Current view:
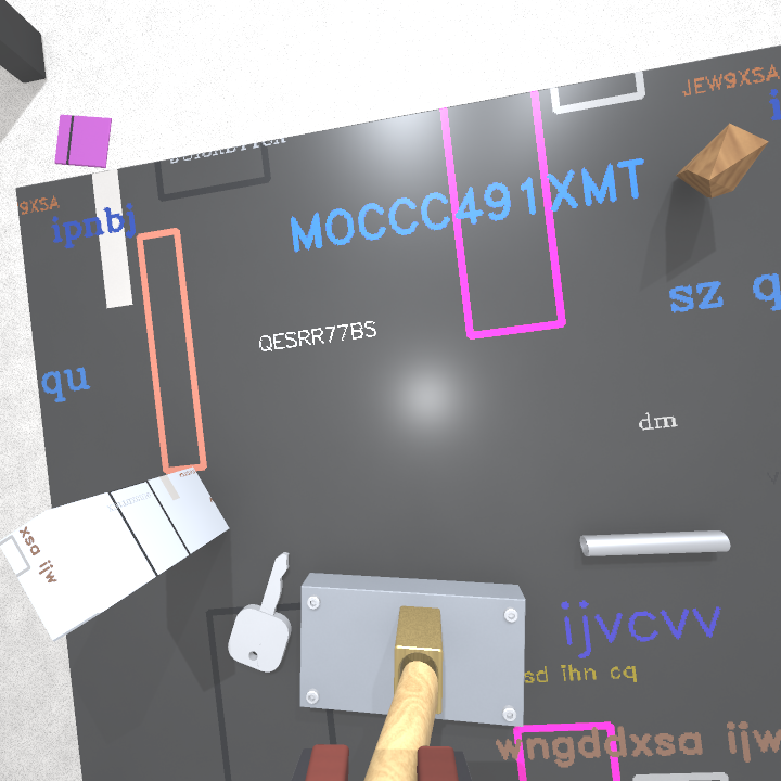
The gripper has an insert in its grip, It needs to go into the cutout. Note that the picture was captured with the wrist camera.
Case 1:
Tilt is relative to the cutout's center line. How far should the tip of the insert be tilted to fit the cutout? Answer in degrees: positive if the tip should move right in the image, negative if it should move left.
-11°

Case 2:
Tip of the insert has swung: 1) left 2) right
2

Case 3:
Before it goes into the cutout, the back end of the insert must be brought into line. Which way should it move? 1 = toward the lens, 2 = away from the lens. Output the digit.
2

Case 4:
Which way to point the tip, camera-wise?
Toward the camera.

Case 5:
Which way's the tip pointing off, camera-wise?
Away from the camera.
